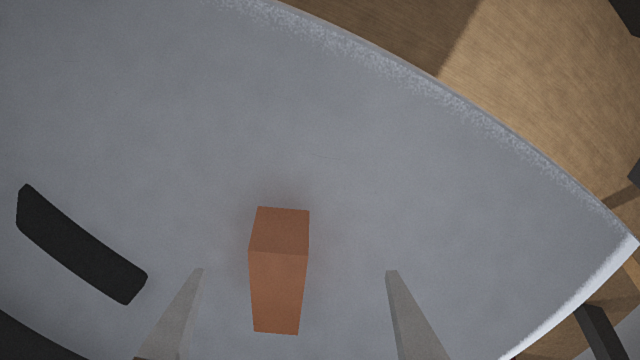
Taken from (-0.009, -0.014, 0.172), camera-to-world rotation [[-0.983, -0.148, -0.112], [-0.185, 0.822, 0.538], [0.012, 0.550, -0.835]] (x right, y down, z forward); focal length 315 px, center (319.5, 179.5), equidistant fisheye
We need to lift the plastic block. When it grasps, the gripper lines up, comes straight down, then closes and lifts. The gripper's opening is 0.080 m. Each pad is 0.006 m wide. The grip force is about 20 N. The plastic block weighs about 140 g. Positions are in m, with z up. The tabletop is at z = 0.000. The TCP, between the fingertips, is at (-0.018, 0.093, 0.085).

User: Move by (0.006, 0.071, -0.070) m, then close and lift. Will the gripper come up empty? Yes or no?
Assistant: No

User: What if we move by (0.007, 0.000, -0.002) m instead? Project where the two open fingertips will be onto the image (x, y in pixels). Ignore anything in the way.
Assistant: (192, 265) and (369, 268)

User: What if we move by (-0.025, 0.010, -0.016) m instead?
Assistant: (262, 268) and (418, 265)
